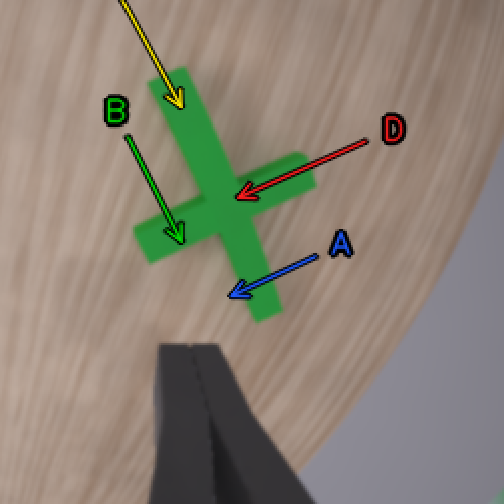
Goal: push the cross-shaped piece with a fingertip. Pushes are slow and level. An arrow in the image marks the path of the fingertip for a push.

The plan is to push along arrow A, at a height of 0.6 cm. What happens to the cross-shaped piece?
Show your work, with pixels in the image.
The push goes from (315, 256) to (231, 295).
In the image, it goes mostly left.
The center of mass is at (226, 205).
The push's line passes below the center of mass.
Pushing left, below the center of mass, turns it clockwise.
Answer: It slides, and turns clockwise by about 25° (seen from above).
